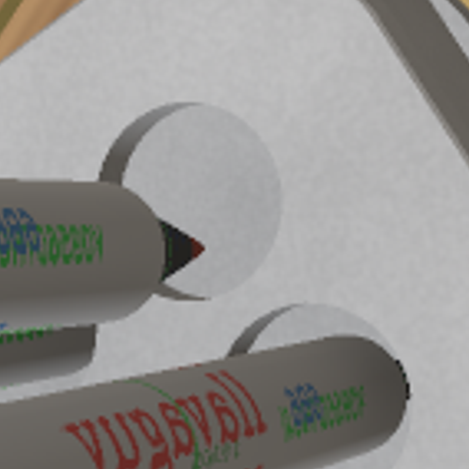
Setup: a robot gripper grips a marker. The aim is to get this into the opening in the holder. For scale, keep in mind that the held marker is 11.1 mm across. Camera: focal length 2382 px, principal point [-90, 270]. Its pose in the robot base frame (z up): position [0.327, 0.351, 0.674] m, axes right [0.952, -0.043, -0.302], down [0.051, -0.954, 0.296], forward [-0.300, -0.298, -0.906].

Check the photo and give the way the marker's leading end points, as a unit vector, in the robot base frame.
[0.16, -0.26, -0.95]

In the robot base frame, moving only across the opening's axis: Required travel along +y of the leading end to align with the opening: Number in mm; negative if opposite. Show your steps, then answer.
Move toward the bottom of the picture ≈ -4.2 mm, along [0.11, -0.96, 0.27]
Move to the far side ≈ 3.4 mm, along [-0.98, -0.15, -0.15]
y: -4.2 × -0.96 + 3.4 × -0.15 = 3.5 mm
So: 3.5

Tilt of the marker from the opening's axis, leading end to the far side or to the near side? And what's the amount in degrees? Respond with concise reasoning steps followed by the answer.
Leading end at [198, 248]
30 mm back along its center line: [59, 253]
If it were straight, that would be at [51, 261]
The difference has a component of 8.5 px to the near side
At about 12.09 px/mm, that's 8.5 / 12.09 = 0.7 mm
Its rear end leans asin(0.7 / 30) = 1° that way, so its leading end points to the far side
So: far side, 1 deg

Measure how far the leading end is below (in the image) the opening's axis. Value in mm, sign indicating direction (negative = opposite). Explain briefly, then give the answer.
Leading end at [198, 248], opening at [187, 201]
Gap along the axis ≈ 6.8 mm
Pushed straight in, it lands at [226, 246]
Its miss has a component of 46.9 px toward the bottom of the picture
Scale that way ≈ 11.22 px/mm
Offset = 46.9 / 11.22 = 4.2 mm
So: 4.2

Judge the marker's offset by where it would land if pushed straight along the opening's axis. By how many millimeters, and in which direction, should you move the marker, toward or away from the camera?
3.4 mm away from the camera

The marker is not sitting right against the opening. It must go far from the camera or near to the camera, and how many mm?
Far from the camera, by 3.4 mm.

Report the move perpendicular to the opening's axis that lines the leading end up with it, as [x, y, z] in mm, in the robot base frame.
[-3.8, 3.5, -1.6]

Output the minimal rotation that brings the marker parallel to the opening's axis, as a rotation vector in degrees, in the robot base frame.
[1, -1, 1]

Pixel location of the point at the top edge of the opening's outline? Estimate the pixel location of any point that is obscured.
[180, 102]

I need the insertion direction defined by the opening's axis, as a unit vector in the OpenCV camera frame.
[0.47, -0.04, 0.88]

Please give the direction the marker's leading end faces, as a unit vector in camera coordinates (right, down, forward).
[0.45, -0.02, 0.89]

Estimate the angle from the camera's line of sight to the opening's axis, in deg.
22 deg

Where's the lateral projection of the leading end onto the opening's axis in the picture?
[158, 202]

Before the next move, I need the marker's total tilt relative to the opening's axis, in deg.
2 deg
